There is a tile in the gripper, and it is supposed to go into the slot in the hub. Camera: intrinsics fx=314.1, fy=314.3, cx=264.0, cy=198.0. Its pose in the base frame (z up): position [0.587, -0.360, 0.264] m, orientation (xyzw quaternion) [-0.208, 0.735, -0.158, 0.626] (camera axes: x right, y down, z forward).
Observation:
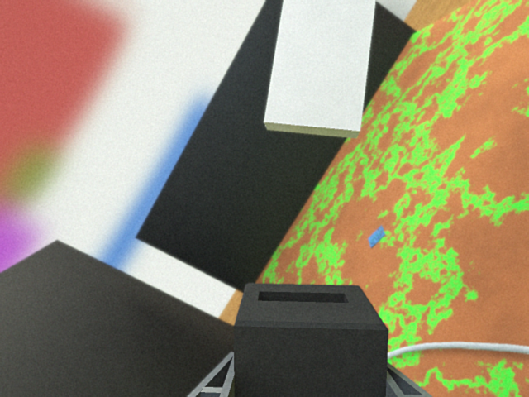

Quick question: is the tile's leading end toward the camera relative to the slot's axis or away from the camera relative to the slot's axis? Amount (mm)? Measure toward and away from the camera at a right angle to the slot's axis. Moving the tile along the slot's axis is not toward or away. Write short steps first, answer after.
Leading end at (310, 130), slot at (302, 296)
Gap along the axis ≈ 56.4 mm
Pushed straight in, it lands at (307, 302)
Its miss has a component of 5.5 px toward the camera
Scale that way ≈ 1.25 px/mm
Offset = 5.5 / 1.25 = 4.4 mm
Answer: Toward, 4.4 mm
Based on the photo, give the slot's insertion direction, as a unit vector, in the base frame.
[0.00, 0.86, -0.51]
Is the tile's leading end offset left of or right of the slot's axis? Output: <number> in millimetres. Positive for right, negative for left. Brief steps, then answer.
Leading end at (310, 130), slot at (302, 296)
Gap along the axis ≈ 56.4 mm
Pushed straight in, it lands at (307, 302)
Its miss has a component of 5.6 px right
Scale that way ≈ 2.96 px/mm
Offset = 5.6 / 2.96 = 1.9 mm
Answer: 1.9
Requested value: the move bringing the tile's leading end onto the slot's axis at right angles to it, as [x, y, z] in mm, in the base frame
[4.7, 0.4, 0.6]
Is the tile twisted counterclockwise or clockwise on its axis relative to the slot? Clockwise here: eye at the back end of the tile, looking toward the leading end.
Clockwise
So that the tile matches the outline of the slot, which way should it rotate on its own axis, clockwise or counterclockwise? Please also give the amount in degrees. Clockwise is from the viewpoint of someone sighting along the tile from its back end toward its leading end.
Counterclockwise, 6°
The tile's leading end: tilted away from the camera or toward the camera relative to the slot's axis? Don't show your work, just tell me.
Toward
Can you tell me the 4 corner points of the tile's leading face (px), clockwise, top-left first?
(263, 122), (360, 131), (356, 138), (266, 129)
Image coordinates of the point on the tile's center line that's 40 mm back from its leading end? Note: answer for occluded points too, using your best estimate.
(326, 15)
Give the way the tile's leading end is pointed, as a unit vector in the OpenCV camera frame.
[-0.15, 0.98, -0.13]
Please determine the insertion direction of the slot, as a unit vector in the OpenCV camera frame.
[0.00, 0.99, 0.11]
